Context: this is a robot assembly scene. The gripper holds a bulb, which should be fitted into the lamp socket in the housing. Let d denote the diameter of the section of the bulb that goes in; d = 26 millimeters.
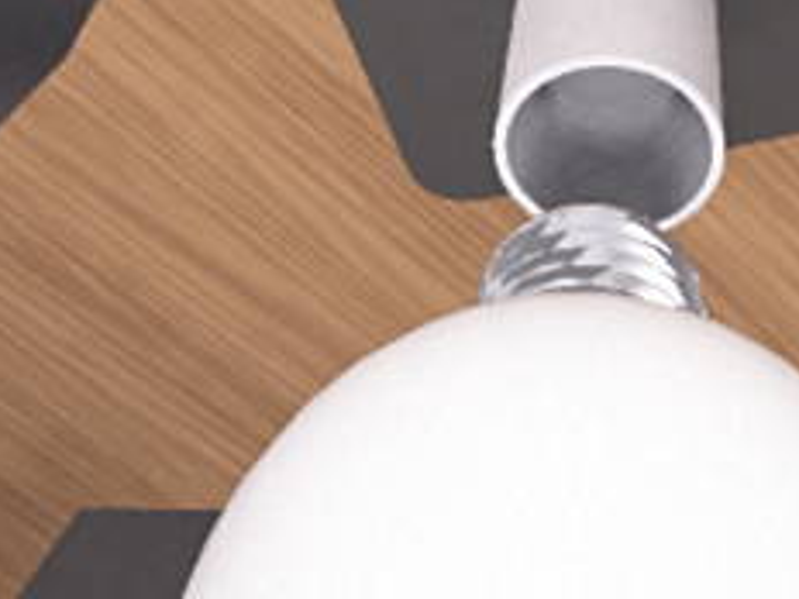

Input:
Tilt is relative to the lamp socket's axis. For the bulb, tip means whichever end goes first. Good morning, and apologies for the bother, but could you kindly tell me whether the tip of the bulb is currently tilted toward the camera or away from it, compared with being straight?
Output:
Away

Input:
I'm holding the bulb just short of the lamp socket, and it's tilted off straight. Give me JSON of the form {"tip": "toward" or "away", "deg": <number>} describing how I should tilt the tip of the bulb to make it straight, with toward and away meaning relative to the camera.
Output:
{"tip": "toward", "deg": 16.4}

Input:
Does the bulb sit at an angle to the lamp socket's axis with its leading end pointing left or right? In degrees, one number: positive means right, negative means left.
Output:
-0.6

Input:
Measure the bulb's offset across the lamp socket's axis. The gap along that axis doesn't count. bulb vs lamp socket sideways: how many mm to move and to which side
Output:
1 mm, right

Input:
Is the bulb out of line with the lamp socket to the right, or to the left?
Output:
left

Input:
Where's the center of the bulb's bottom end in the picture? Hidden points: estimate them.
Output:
(590, 305)

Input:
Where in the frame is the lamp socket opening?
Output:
(608, 151)

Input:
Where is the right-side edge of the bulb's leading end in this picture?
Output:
(694, 311)

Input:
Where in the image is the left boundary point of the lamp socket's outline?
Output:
(504, 144)

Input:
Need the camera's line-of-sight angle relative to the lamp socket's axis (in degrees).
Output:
39.4°

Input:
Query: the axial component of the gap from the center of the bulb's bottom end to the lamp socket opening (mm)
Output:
27 mm

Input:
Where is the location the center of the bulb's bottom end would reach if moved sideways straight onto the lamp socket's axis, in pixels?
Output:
(600, 307)

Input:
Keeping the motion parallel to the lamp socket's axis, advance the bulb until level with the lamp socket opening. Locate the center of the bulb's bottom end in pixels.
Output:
(599, 149)
